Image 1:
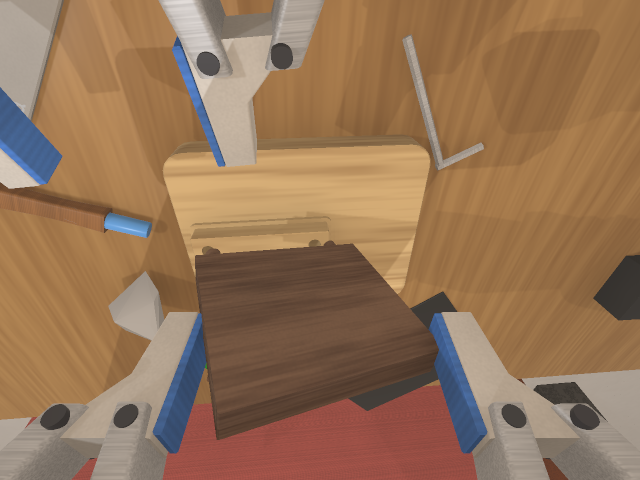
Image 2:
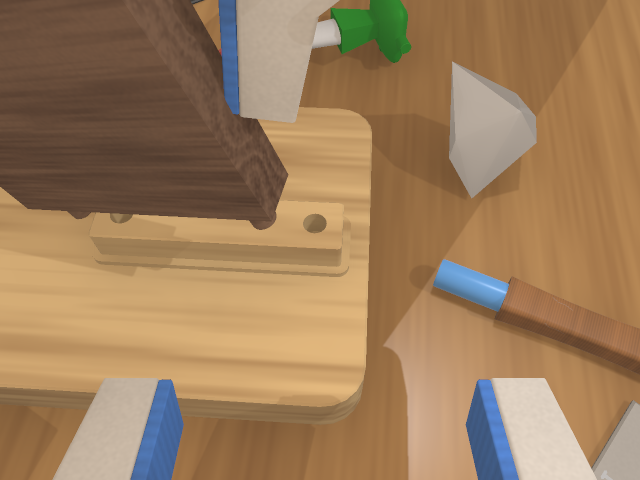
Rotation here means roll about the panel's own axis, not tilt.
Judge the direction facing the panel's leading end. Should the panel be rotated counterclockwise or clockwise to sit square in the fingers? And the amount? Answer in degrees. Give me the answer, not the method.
11° clockwise
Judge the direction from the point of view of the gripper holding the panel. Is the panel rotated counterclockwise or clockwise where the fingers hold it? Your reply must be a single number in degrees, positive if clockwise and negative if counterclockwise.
11
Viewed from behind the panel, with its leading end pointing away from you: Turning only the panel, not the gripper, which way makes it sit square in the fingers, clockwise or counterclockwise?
counterclockwise
